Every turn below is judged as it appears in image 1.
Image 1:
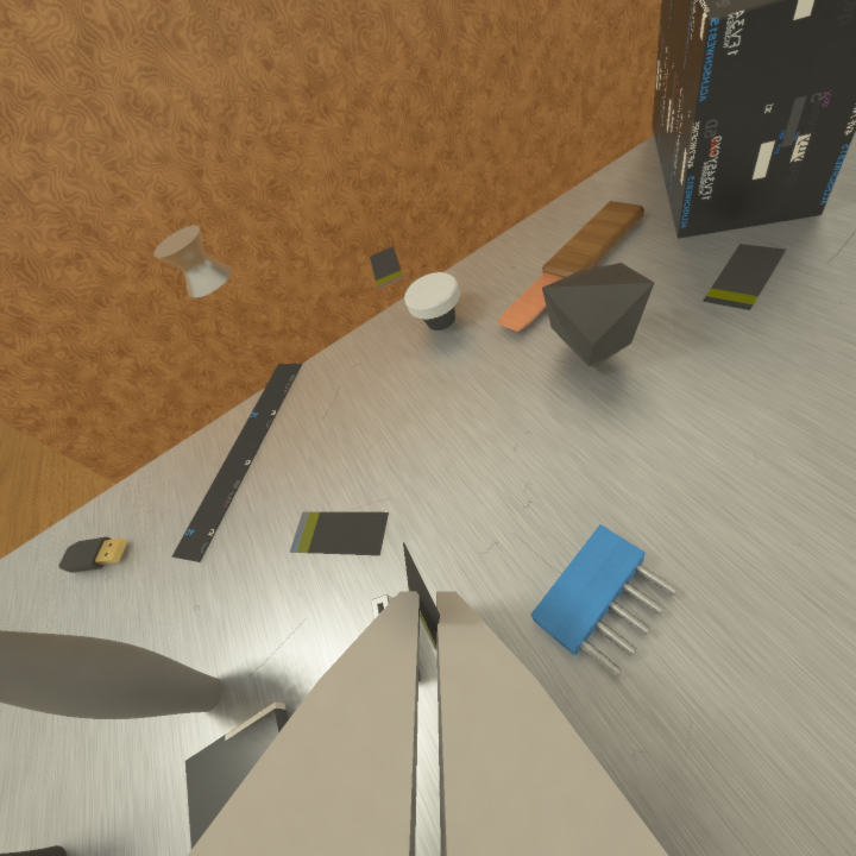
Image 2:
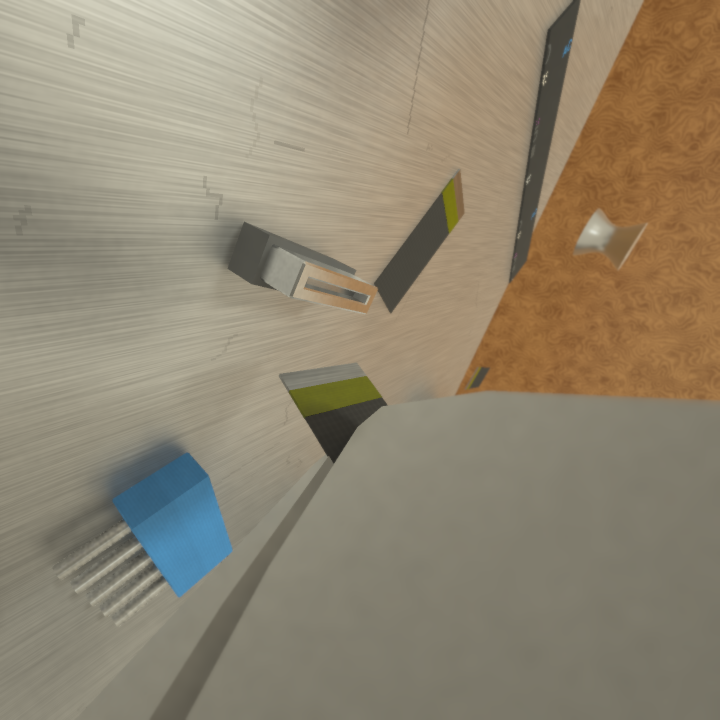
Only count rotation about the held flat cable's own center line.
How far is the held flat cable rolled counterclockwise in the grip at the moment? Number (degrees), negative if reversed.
+27
